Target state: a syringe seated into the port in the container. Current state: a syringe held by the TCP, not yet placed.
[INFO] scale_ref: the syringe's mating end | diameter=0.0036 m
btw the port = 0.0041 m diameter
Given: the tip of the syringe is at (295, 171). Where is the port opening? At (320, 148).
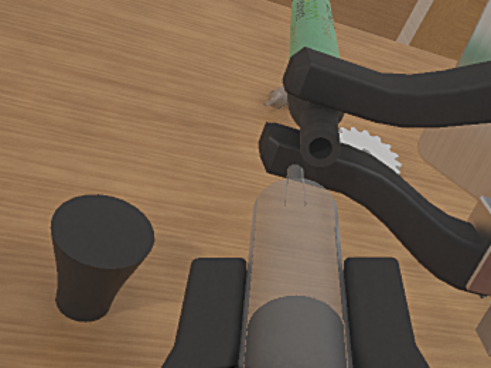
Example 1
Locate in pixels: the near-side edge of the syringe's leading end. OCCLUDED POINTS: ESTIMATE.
(294, 164)
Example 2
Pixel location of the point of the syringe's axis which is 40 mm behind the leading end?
(295, 325)
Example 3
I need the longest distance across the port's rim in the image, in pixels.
23 px
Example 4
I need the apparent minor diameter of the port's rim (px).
21 px
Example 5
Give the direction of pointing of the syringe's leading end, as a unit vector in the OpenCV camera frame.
[-0.03, -0.54, 0.84]
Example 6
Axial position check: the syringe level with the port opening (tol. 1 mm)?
Yes
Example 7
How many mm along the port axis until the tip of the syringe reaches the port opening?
0.5 mm
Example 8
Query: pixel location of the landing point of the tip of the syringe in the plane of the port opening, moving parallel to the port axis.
(295, 170)
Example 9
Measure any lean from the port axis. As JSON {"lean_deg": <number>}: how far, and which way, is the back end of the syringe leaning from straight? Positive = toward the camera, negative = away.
{"lean_deg": -4.1}
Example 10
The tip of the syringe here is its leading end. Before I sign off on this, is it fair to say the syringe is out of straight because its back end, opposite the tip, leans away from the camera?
Yes
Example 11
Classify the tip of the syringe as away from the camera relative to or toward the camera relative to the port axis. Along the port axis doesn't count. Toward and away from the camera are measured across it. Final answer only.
Away
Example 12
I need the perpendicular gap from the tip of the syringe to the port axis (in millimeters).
6.2 mm
